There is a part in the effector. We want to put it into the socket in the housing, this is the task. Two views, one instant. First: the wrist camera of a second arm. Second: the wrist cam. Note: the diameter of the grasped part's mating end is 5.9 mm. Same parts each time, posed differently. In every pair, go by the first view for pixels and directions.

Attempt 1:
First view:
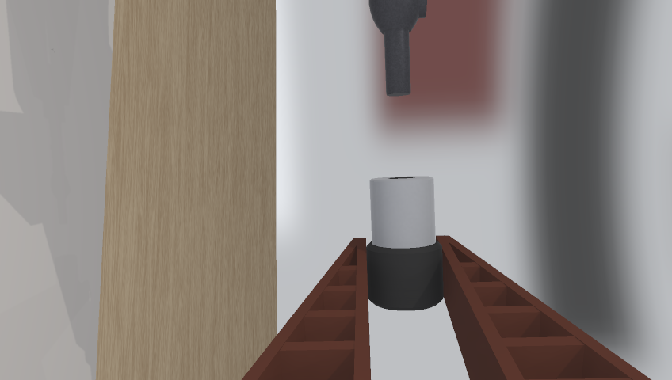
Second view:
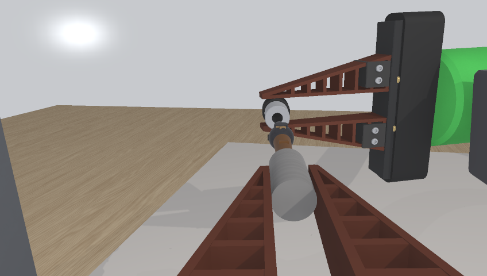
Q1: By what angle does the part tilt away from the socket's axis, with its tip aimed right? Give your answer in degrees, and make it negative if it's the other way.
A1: 0.0
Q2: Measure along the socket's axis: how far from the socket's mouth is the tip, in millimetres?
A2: 20.1 mm

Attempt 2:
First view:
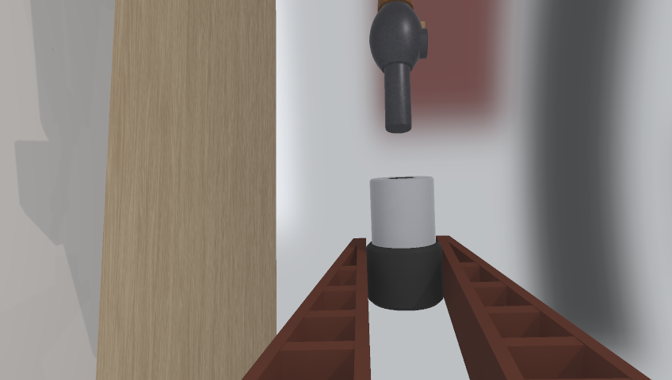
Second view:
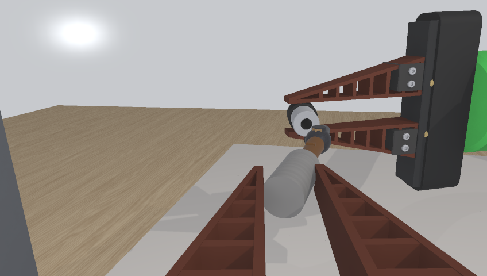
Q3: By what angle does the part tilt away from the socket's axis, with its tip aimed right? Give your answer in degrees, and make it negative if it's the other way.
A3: -0.4
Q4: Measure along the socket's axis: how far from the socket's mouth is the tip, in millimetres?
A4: 11.4 mm

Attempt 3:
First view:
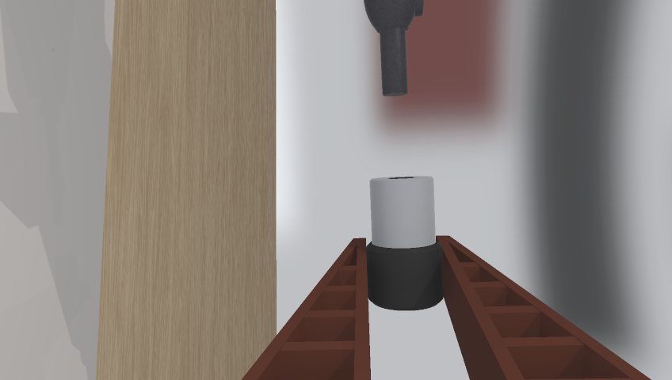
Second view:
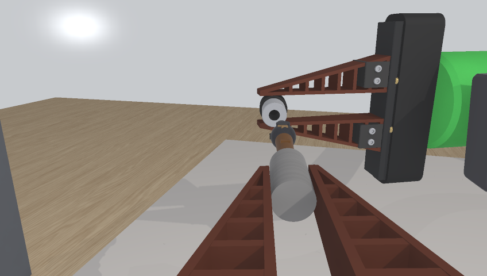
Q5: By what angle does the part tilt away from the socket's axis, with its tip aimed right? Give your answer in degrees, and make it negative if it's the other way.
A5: +0.5
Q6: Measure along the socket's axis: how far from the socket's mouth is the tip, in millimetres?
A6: 19.8 mm

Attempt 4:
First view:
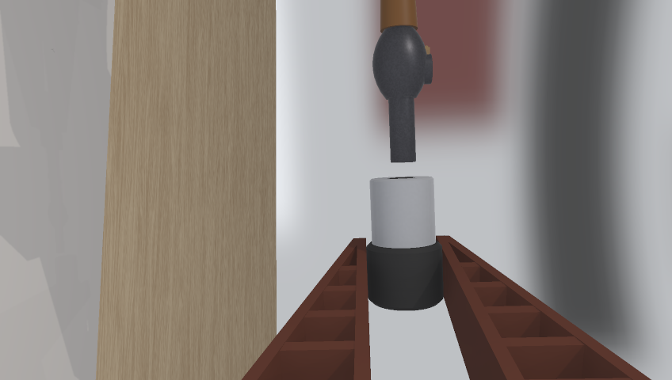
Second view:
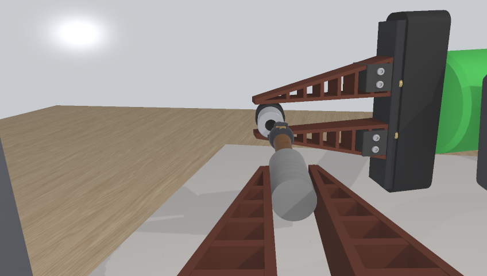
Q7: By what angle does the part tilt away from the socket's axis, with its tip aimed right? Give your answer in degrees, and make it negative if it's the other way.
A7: 0.0
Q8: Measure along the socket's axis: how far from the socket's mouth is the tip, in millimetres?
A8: 3.8 mm
